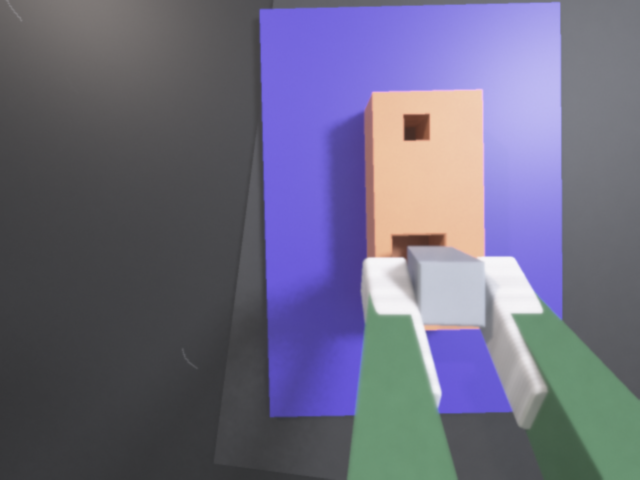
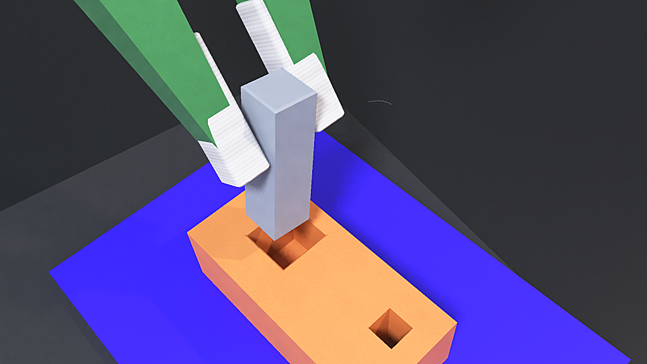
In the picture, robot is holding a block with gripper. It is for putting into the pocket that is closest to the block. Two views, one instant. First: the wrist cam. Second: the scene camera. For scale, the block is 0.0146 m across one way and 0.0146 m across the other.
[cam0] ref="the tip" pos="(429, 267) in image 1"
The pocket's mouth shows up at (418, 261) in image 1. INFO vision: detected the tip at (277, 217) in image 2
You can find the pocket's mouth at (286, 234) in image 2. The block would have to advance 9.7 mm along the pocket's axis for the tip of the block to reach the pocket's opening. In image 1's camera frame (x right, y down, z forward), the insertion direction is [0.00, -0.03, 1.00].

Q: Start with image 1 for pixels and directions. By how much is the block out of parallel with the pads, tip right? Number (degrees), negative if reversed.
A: 9
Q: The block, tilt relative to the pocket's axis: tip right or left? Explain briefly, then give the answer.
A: Tip at (429, 267)
50 mm back along its center line: (450, 292)
If it were straight, that would be at (484, 291)
The difference has a component of 33.8 px left
At about 4.36 px/mm, that's 33.8 / 4.36 = 7.8 mm
Its back end leans asin(7.8 / 50) = 9° that way, so its tip points right
=> Right
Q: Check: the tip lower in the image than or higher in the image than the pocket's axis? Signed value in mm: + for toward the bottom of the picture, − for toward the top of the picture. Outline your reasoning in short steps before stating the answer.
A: Tip at (429, 267), pocket at (418, 261)
Gap along the axis ≈ 9.7 mm
Pushed straight in, it lands at (422, 265)
Its miss has a component of 3.6 px toward the bottom of the picture
Scale that way ≈ 2.76 px/mm
Offset = 3.6 / 2.76 = 1.3 mm
=> 1.3
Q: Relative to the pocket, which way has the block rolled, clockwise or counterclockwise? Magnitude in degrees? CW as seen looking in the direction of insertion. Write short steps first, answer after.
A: Across its tip, its midline runs from (409, 267) to (449, 268)
Matched to the pocket, that would run from (409, 267) to (449, 267)
So it's rolled about 1° clockwise
=> 1° clockwise
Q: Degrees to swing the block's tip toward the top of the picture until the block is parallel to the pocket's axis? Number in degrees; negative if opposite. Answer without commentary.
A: 0
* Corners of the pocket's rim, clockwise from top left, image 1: (391, 235), (444, 234), (445, 287), (392, 288)
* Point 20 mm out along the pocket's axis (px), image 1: (433, 267)
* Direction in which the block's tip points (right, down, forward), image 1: [0.16, -0.04, 0.99]
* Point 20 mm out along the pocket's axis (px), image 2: (280, 199)
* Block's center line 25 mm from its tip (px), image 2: (278, 162)
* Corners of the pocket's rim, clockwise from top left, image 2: (246, 234), (288, 202), (325, 234), (283, 268)
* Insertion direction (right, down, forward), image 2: [0.05, 0.62, 0.78]
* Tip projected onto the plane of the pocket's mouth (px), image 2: (280, 234)
